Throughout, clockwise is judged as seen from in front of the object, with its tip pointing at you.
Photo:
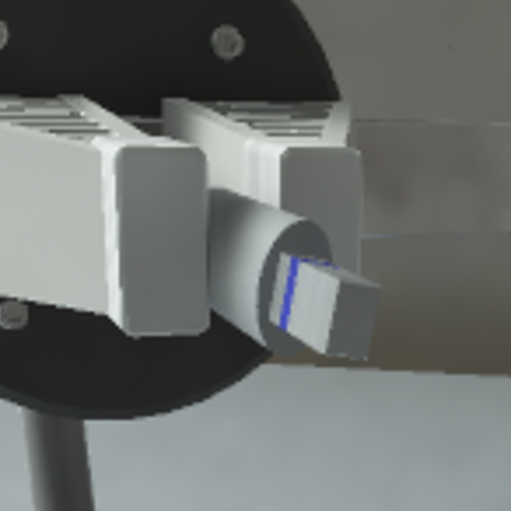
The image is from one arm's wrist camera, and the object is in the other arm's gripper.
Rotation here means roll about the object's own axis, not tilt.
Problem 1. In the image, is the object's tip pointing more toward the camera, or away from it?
Toward
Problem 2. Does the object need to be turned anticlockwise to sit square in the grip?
Yes
